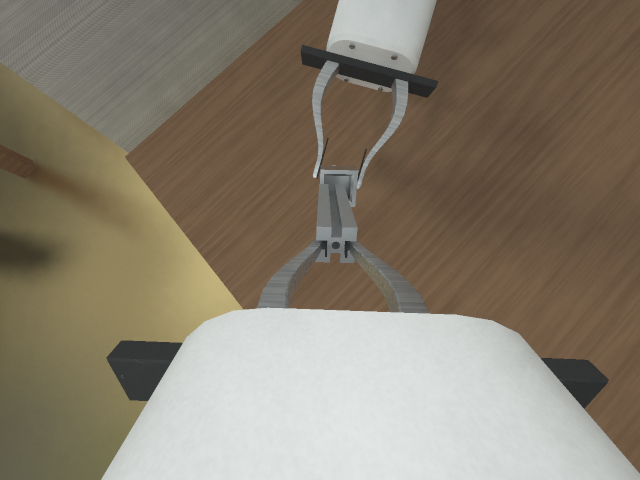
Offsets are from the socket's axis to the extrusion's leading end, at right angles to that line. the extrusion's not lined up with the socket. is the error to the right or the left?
to the left
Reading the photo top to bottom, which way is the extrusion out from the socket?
Toward the bottom
